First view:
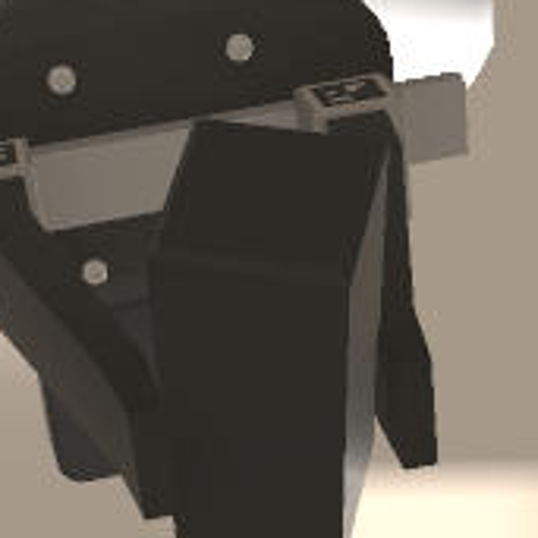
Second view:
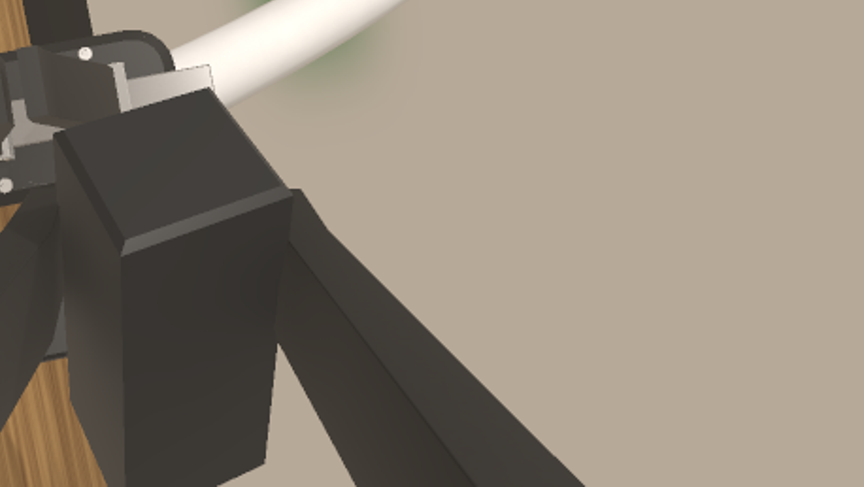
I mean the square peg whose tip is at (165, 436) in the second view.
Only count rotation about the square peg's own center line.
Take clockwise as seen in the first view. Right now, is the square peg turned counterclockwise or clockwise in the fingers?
Clockwise
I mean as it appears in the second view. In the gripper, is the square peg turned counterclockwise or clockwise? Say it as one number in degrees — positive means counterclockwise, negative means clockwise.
+25
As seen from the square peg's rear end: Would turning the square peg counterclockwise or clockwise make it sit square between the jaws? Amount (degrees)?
25 degrees clockwise
